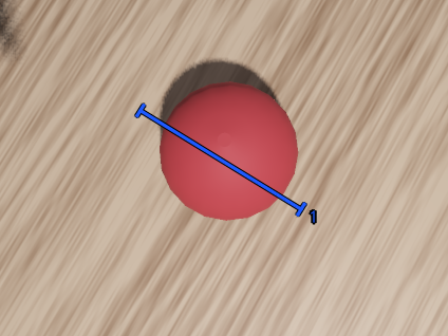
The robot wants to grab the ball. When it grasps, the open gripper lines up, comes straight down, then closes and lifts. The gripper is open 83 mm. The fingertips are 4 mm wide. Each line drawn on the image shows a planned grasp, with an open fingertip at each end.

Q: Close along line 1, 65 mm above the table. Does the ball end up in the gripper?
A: No
